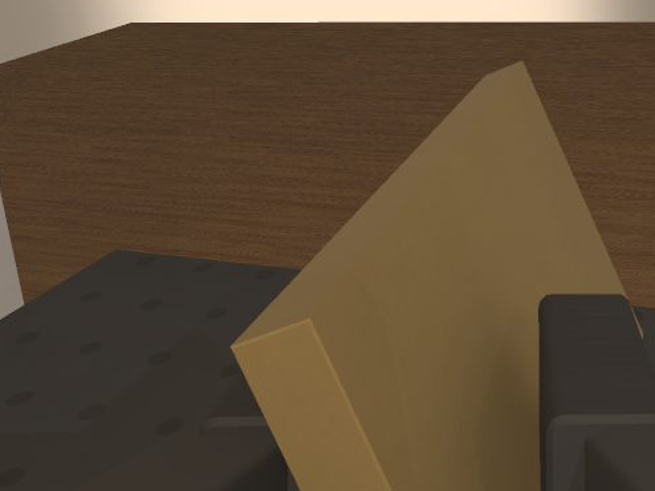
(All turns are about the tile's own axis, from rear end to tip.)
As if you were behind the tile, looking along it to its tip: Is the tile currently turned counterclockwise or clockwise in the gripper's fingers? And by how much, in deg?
24° counterclockwise

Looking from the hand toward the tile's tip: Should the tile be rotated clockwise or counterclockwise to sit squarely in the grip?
Clockwise
